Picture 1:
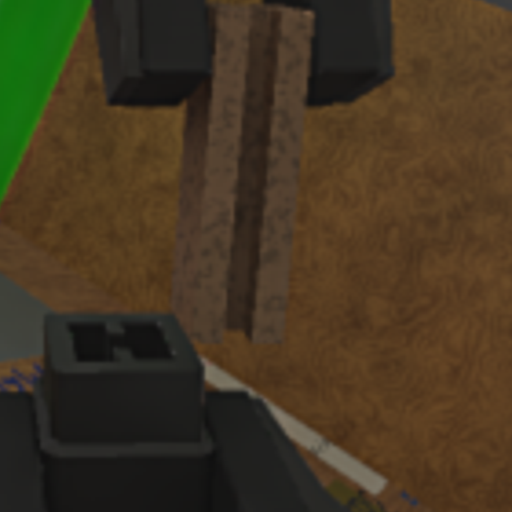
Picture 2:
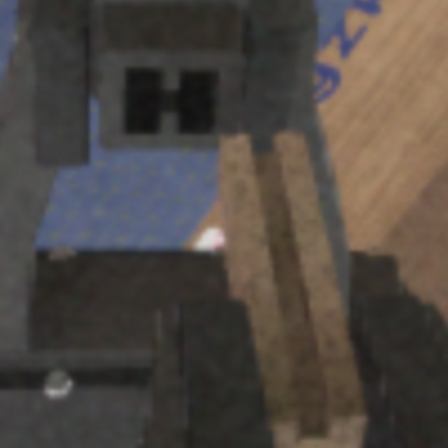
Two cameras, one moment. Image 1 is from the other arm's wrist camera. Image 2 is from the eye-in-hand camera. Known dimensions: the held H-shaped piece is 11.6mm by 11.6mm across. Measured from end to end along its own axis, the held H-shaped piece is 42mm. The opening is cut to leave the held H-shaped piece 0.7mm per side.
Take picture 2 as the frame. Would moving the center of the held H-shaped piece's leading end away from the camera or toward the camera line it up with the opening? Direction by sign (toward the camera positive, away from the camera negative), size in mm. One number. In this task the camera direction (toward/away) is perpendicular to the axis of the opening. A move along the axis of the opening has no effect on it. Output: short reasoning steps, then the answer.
Picture 2: leading end at [259, 162], opening at [170, 102]
Picture 1: leading end at [224, 325], opening at [119, 340]
Let g be the gap along the axis, d the offset away from picture 2's camera, and s the offset to the right in picture 2
s ≈ 11.6 mm
In picture 2 it looks 8.9 mm out along the axis: 0.72 g + 0.69 d - 0.03 s = 8.9
In picture 1 it looks 2.7 mm out along the axis: 0.92 g - 0.38 d + 0.11 s = 2.7
Solving: g = 5.0 mm, d = 8.2 mm
Answer: 8.2
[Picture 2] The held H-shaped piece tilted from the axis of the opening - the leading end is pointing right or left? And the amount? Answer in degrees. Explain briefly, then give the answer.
Leading end at [259, 162]
30 mm back along its center line: [294, 354]
If it were straight, that would be at [283, 355]
The difference has a component of 10.4 px right
At about 8.33 px/mm, that's 10.4 / 8.33 = 1.2 mm
Its rear end leans asin(1.2 / 30) = 2° that way, so its leading end points left
Answer: 2 degrees left
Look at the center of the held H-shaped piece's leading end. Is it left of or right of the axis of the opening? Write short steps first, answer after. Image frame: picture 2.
Leading end at [259, 162], opening at [170, 102]
Gap along the axis ≈ 4.9 mm
Pushed straight in, it lands at [255, 136]
Its miss has a component of 82.0 px right
Scale that way ≈ 7.07 px/mm
Offset = 82.0 / 7.07 = 11.6 mm
Answer: right
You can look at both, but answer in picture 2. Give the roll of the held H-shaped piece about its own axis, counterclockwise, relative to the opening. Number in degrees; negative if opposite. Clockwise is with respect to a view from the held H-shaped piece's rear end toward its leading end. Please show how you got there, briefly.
Across its leading end, its midline runs from [218, 164] to [299, 160]
Matched to the opening, that would run from [218, 163] to [299, 161]
So it's rolled about 2° counterclockwise
Answer: 2
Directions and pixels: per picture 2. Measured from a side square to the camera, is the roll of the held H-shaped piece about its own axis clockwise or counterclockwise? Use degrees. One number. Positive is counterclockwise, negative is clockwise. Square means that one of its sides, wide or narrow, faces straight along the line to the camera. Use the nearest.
-10
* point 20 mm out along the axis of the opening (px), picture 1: [122, 198]
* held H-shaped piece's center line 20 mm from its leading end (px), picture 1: [236, 175]
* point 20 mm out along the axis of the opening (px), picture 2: [176, 219]
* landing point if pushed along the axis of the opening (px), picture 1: [222, 360]
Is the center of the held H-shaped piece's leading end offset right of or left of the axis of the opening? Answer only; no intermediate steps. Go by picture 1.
right
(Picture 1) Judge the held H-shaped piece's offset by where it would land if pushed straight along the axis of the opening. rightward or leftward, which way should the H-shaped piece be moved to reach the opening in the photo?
leftward
